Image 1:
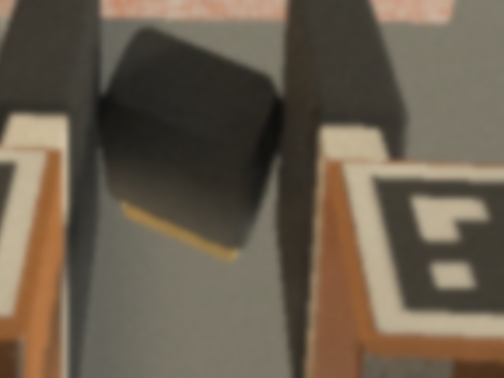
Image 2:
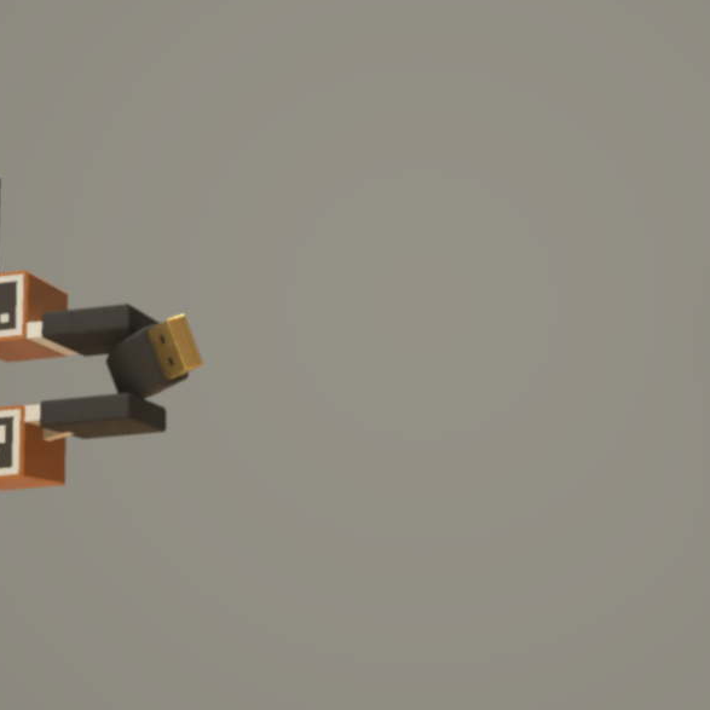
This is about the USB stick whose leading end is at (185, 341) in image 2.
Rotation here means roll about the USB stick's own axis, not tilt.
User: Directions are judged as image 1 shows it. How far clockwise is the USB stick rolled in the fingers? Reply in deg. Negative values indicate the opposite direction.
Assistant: 21
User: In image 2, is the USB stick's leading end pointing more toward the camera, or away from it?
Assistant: Toward
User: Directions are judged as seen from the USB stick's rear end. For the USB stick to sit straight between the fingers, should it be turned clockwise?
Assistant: No
